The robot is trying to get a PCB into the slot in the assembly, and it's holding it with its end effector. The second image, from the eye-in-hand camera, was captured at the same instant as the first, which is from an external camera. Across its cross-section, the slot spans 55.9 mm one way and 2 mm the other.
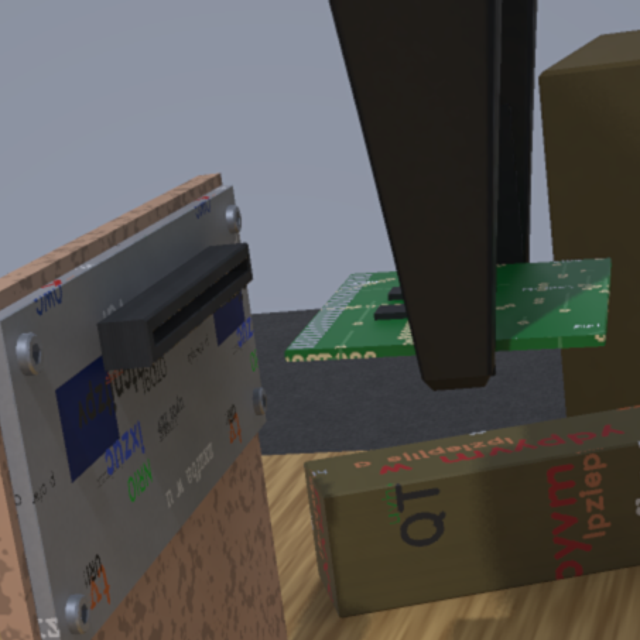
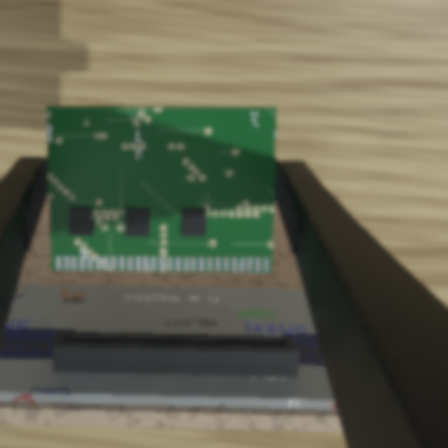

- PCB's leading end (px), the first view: (321, 313)
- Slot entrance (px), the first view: (206, 297)
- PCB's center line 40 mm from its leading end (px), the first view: (587, 298)
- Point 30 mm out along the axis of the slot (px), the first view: (399, 278)
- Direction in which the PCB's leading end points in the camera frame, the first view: [-0.97, 0.03, 0.23]
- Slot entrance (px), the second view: (174, 341)
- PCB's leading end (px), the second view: (161, 270)
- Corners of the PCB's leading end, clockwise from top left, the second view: (54, 267), (268, 269), (269, 273), (53, 270)
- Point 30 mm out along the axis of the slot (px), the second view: (176, 232)
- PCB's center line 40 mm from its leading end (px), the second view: (160, 118)
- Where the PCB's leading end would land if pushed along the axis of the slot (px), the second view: (160, 328)
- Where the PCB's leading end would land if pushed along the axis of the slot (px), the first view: (216, 323)

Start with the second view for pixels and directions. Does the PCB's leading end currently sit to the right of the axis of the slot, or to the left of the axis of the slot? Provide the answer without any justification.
Left

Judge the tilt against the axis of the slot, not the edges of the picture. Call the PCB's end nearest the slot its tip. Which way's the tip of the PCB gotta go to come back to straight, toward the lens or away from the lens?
Away

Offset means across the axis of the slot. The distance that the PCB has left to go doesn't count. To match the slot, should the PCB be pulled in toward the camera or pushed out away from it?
Pulled in

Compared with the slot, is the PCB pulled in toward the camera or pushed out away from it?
Pushed out
